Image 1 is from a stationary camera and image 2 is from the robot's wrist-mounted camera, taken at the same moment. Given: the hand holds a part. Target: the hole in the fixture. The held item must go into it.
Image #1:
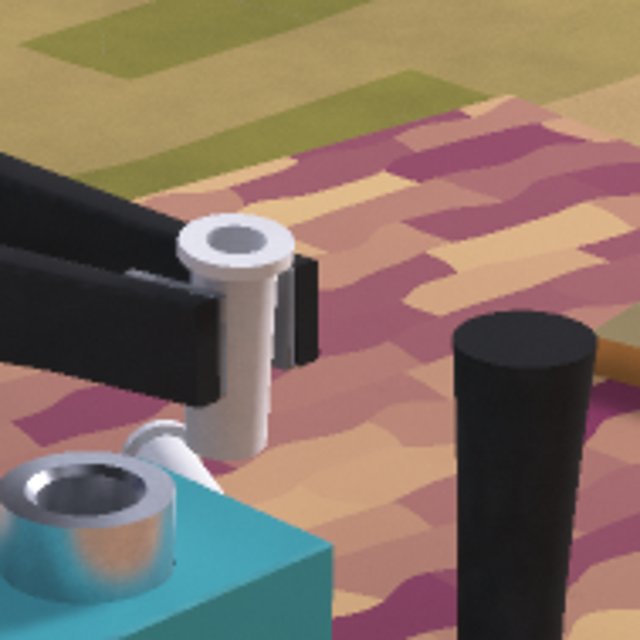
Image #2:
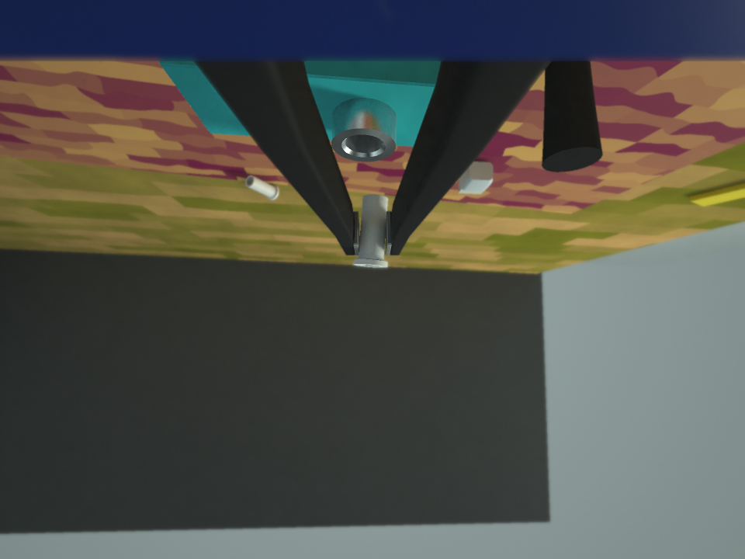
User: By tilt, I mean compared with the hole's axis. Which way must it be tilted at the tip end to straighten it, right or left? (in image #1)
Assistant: right

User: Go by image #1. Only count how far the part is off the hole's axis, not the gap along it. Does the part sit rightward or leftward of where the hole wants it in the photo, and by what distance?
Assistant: Rightward, 18 mm

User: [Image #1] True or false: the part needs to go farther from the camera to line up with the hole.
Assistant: True

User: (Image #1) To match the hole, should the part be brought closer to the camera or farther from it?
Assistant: Farther

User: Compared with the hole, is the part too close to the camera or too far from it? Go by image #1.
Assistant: Too close

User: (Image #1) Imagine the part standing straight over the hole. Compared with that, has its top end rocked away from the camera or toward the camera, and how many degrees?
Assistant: Toward the camera, 5 degrees.
